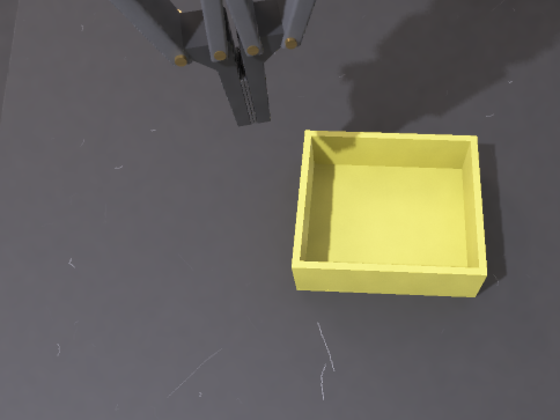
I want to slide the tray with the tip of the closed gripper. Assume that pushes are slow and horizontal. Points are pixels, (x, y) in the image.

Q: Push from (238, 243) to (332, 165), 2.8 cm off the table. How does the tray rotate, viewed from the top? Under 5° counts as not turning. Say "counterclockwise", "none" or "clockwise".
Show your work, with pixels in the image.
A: In the image, it goes mostly right.
The center of mass is at (387, 215). Projected to the push's height, it's at (389, 202).
The push's line passes above the center of mass.
Pushing right, above the center of mass, turns it clockwise.
Answer: clockwise
